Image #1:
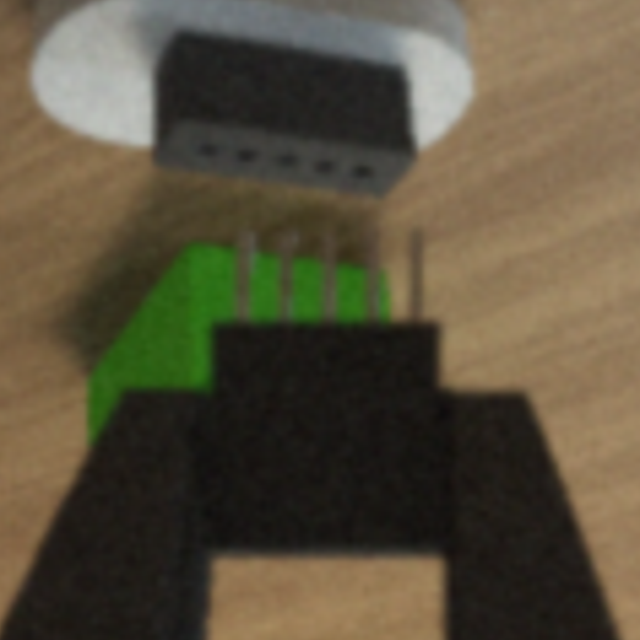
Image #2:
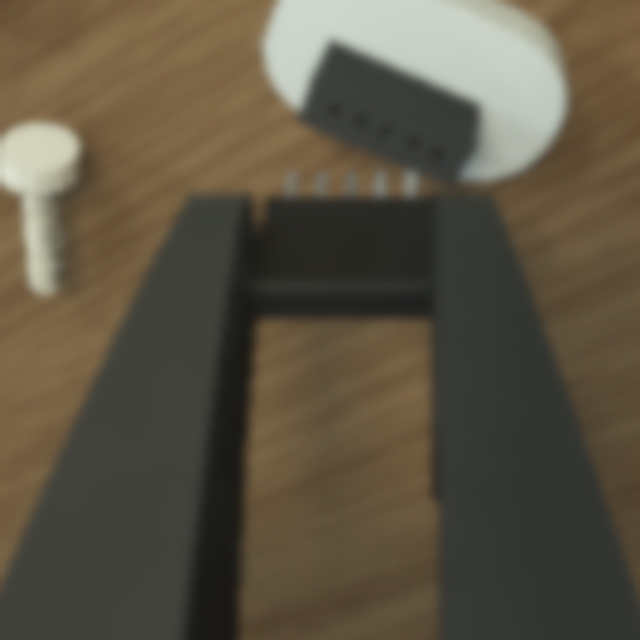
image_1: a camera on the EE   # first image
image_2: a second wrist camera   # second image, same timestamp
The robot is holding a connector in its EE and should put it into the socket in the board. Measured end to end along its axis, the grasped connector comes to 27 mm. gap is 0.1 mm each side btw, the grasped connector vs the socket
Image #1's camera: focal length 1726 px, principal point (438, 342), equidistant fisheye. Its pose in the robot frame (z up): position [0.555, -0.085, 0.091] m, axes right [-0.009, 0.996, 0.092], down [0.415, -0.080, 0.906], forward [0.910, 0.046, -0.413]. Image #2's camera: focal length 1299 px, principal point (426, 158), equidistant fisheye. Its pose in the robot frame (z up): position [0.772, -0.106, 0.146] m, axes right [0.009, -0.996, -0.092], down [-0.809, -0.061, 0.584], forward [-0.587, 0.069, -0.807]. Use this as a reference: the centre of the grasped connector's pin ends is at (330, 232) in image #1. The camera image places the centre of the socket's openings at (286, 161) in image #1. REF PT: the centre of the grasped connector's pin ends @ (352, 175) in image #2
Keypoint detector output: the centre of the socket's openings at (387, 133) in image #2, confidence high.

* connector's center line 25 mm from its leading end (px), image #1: (324, 530)
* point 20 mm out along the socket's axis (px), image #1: (299, 376)
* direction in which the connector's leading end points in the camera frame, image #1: [0.00, -0.95, 0.30]
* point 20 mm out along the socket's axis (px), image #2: (366, 235)
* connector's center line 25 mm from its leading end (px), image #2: (340, 293)
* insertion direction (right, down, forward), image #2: [0.09, -0.58, 0.81]
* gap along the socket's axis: 7.7 mm
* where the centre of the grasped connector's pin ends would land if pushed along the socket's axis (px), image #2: (360, 138)
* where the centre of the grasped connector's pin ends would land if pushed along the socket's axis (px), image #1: (324, 152)
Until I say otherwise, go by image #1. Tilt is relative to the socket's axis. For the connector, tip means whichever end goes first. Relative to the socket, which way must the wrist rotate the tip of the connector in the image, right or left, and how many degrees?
Left, 5 degrees
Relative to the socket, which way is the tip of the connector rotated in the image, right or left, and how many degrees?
Right, 5 degrees
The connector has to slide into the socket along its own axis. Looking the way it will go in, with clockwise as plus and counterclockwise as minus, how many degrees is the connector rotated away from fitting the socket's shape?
-25°
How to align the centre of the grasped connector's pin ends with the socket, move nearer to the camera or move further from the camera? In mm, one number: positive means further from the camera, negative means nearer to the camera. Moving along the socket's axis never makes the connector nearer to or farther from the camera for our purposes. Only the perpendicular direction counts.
1.1
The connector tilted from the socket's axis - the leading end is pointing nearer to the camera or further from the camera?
nearer
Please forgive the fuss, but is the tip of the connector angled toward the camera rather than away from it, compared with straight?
Yes
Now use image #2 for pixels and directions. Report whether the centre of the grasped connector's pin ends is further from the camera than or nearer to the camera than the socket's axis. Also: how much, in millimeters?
further, 1.6 mm
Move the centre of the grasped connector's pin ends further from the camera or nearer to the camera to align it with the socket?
nearer
